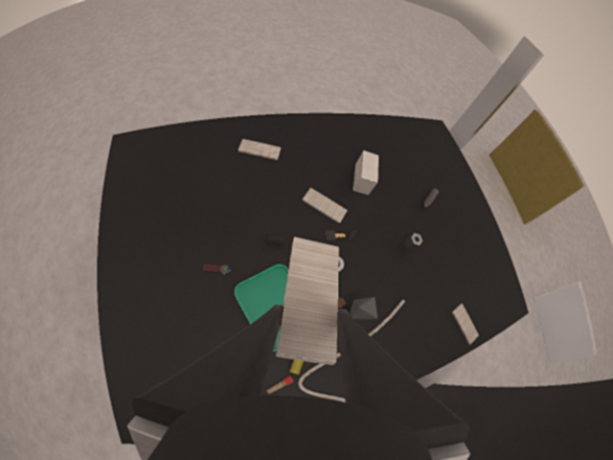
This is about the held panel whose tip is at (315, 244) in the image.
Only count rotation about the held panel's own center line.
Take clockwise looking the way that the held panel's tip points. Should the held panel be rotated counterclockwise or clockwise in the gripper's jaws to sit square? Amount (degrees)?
12.6 deg counterclockwise

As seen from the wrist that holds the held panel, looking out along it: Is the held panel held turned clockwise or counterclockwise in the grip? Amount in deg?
12.6 deg clockwise

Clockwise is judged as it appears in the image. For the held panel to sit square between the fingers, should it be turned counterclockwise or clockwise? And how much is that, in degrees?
12.6 deg counterclockwise

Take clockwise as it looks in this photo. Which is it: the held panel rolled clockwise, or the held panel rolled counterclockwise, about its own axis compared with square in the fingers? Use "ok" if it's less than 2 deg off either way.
Clockwise
